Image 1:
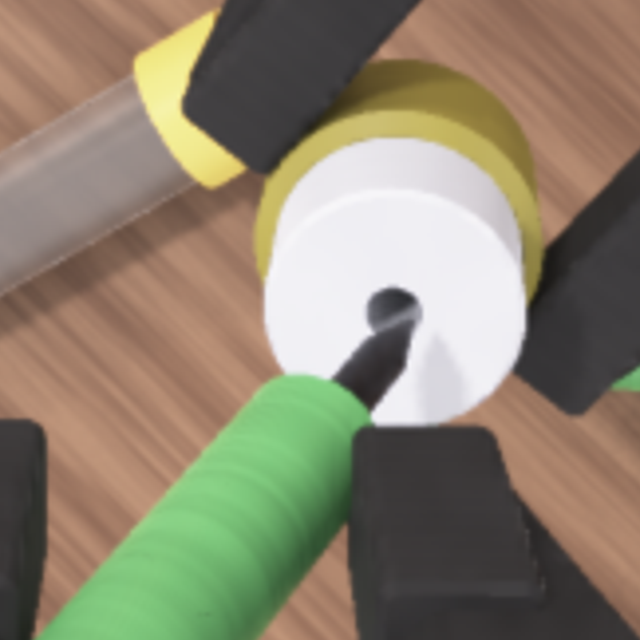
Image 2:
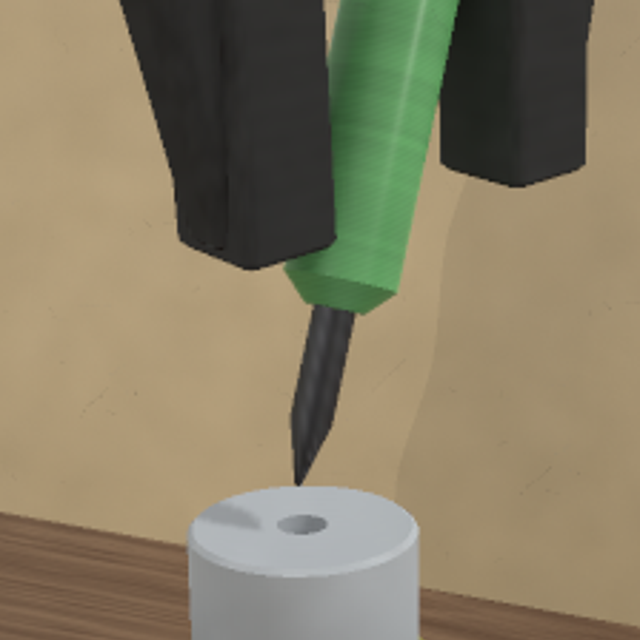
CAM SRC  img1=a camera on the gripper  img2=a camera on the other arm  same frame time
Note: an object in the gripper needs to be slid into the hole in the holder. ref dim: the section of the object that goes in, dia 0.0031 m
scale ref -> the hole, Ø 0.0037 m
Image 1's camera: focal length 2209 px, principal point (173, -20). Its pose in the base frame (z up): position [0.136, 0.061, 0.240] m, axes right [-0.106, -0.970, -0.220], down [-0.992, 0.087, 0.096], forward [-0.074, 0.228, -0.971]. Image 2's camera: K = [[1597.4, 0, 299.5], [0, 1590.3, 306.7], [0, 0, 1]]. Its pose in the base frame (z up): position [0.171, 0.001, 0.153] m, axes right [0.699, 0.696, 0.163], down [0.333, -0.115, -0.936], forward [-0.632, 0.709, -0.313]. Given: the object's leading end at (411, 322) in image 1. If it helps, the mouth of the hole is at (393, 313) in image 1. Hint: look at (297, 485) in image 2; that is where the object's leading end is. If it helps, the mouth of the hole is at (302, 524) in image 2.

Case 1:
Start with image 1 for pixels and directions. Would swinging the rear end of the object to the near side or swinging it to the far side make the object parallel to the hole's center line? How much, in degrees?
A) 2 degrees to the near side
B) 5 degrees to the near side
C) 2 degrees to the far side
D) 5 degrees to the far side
B

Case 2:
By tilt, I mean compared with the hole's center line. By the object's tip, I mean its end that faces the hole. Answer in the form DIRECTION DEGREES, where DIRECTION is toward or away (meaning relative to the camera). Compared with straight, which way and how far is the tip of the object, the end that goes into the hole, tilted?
toward 5

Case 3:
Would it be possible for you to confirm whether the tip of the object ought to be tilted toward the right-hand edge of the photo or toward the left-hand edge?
It ought to be tilted toward the left-hand edge.

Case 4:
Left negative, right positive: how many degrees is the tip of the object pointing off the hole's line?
20°

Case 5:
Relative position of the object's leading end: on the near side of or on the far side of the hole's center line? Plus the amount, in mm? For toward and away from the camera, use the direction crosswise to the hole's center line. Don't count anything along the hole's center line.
1.1 mm to the near side

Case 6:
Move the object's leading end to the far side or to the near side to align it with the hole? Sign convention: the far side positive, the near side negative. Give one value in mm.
+1.1

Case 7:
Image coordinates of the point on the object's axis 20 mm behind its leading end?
(276, 486)

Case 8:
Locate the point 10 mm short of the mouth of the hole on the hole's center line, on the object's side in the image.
(389, 382)

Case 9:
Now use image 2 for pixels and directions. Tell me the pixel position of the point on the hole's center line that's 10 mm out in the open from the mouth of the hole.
(299, 393)

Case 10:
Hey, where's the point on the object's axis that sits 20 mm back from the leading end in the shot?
(354, 211)

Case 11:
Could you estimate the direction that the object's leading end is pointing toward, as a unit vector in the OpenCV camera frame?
[-0.20, 0.98, -0.04]

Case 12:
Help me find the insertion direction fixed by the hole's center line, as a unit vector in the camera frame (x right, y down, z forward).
[0.02, 0.97, 0.25]

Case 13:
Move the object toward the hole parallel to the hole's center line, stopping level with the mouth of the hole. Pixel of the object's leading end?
(299, 532)

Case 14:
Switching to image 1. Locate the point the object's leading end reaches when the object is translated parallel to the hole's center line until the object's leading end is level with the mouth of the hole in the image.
(412, 298)

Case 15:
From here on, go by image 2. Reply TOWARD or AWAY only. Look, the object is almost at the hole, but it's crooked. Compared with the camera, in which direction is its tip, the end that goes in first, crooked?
TOWARD

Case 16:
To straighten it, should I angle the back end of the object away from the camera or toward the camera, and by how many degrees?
Toward the camera, 16 degrees
